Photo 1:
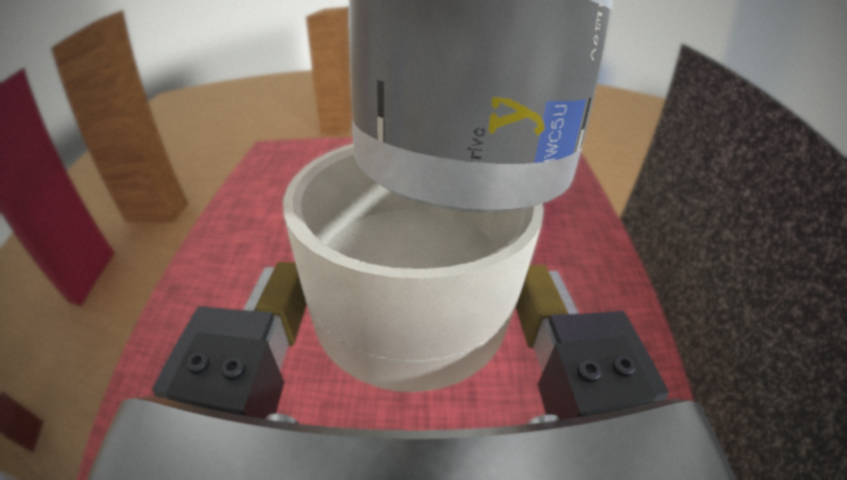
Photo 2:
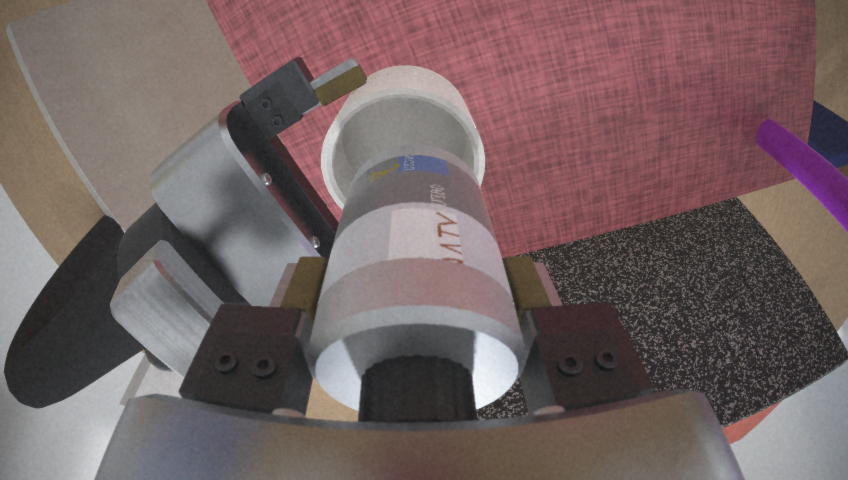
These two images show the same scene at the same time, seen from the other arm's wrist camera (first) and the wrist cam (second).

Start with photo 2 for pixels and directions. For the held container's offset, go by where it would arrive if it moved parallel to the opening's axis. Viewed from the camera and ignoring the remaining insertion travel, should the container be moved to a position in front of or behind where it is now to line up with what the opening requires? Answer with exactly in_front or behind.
in_front
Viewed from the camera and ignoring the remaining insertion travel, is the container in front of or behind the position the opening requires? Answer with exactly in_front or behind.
behind
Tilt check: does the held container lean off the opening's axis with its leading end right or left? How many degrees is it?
0.0°
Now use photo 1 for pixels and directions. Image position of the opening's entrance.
(414, 185)
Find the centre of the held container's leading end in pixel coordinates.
(464, 157)
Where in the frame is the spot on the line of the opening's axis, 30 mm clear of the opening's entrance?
(419, 41)
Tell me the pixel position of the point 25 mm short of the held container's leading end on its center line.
(476, 34)
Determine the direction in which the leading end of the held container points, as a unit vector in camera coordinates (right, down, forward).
[-0.04, 0.78, 0.63]
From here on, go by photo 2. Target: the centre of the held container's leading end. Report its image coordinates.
(414, 203)
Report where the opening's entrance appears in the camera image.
(402, 168)
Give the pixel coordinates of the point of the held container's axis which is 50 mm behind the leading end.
(416, 326)
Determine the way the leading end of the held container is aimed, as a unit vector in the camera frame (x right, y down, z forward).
[-0.03, -0.63, 0.78]
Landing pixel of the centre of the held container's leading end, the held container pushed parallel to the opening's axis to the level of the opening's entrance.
(414, 192)
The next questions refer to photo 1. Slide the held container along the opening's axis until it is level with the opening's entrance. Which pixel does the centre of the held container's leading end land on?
(461, 187)
